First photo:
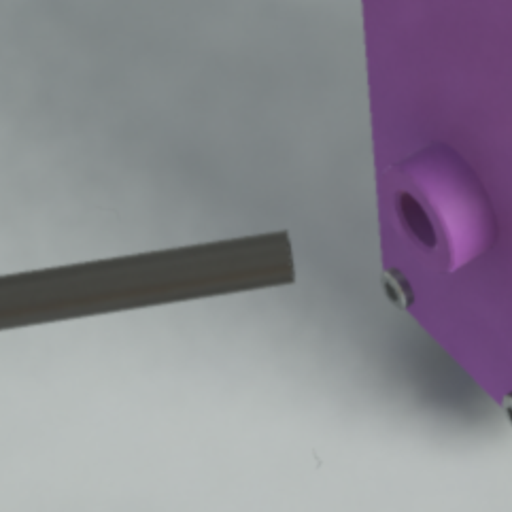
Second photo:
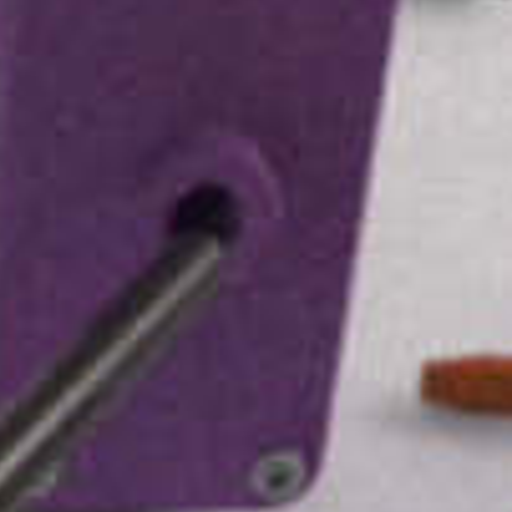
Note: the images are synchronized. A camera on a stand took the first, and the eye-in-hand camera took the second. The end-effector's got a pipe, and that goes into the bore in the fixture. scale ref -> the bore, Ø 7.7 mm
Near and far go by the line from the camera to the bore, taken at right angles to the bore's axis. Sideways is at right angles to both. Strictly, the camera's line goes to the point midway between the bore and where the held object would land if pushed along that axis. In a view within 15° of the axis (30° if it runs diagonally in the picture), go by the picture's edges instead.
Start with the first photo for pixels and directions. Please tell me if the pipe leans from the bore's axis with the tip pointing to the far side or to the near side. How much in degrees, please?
Near side, 23°
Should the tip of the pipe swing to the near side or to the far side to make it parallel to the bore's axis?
Far side
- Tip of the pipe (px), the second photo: (195, 266)
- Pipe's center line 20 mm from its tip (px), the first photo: (125, 283)
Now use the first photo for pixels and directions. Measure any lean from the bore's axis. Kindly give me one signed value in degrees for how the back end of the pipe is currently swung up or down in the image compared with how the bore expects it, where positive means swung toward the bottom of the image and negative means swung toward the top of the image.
-21°
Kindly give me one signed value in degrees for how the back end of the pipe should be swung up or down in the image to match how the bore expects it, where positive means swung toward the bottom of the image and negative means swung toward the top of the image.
+21°
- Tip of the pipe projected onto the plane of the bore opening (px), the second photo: (170, 207)
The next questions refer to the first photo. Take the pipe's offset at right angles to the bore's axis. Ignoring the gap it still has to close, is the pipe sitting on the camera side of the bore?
No
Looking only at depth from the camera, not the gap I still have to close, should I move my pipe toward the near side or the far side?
Toward the near side.
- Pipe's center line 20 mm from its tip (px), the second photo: (112, 352)
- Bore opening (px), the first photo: (415, 221)
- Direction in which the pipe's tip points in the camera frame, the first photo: [0.99, -0.15, 0.04]
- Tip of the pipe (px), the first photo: (290, 256)
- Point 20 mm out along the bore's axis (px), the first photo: (279, 301)
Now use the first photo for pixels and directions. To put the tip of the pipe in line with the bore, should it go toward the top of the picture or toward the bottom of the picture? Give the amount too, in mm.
Down, 3.9 mm
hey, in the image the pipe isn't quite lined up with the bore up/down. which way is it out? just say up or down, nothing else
up
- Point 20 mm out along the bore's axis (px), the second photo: (240, 298)
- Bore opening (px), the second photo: (206, 221)
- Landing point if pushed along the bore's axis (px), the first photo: (396, 196)
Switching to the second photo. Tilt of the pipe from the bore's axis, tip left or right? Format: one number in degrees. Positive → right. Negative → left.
28
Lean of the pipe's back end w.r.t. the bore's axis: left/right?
Left
